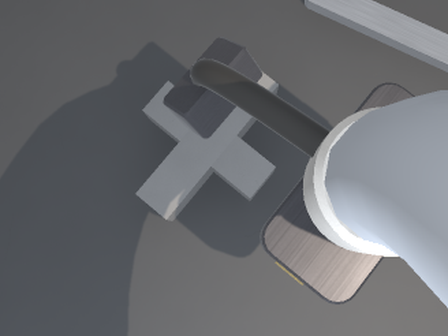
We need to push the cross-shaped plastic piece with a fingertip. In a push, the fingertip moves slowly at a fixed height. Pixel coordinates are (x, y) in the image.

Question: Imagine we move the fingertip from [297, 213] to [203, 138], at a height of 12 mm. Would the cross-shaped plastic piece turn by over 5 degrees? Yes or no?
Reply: No

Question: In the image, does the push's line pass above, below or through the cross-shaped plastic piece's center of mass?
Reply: Through it

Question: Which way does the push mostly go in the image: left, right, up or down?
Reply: left
